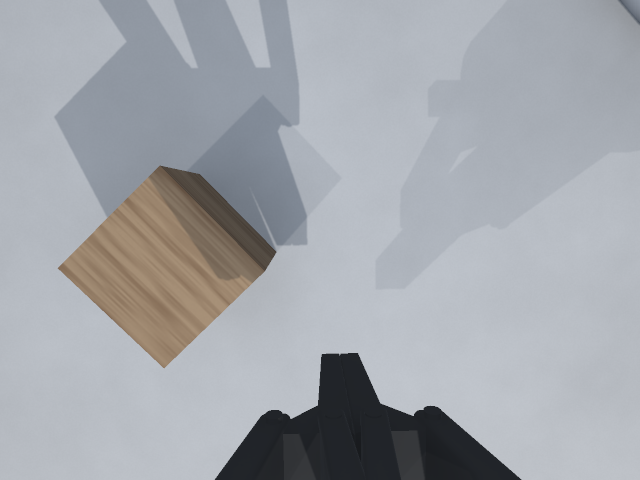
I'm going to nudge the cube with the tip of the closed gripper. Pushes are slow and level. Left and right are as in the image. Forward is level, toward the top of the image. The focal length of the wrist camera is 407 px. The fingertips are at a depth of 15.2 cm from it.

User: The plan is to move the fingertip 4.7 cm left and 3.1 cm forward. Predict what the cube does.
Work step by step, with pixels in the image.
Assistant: The push goes from [340, 371] to [211, 290].
In the image, it goes mostly left.
The center of mass is at [184, 258]. Projected to the push's height, it's at [168, 266].
The push's line passes through the center of mass.
Pushing left, through the center of mass, slides it with almost no turn.
Answer: It slides along with almost no turn.

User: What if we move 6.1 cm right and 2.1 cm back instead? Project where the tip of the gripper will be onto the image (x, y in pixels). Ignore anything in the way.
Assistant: [499, 421]

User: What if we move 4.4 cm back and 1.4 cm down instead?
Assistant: [337, 458]
